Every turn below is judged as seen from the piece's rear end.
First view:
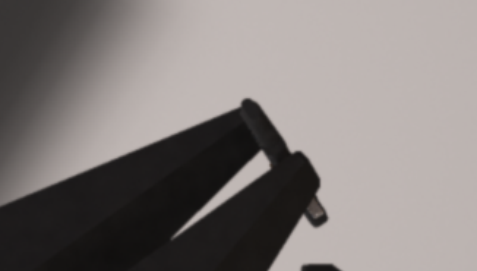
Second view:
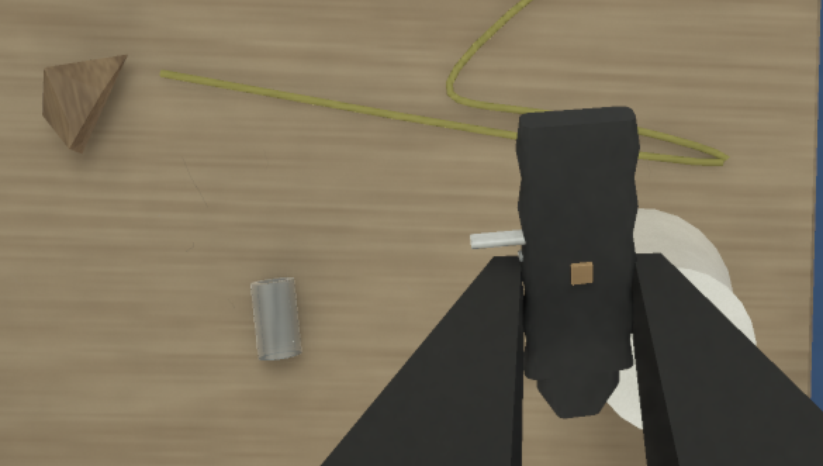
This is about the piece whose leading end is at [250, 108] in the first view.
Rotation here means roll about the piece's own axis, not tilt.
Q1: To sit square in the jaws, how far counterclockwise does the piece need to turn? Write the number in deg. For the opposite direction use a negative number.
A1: -8
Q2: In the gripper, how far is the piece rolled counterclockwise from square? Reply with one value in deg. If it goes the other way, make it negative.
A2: 8
